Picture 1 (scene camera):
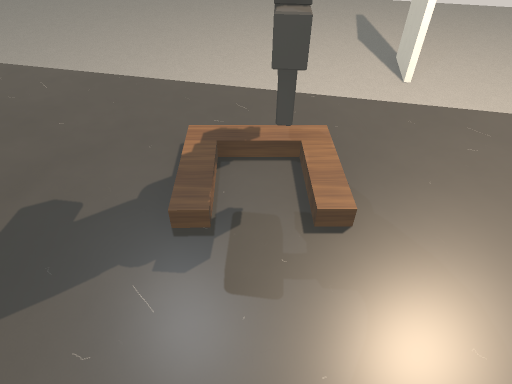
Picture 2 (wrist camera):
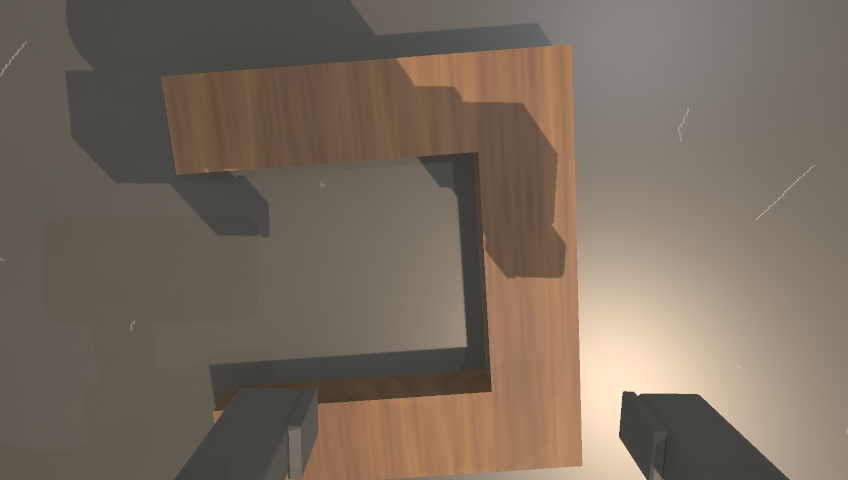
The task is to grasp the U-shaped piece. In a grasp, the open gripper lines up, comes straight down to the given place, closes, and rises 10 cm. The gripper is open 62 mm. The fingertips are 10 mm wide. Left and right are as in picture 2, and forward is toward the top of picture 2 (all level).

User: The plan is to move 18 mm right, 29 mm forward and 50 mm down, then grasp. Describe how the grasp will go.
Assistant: It's held firmly, and lifts cleanly.

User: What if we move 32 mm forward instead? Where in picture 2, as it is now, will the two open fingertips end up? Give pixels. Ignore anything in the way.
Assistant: (312, 255) and (630, 259)

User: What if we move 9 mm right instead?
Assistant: (360, 409) and (661, 413)

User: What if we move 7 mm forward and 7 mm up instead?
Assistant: (309, 394) and (635, 398)

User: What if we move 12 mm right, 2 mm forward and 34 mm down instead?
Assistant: (388, 342) and (622, 345)
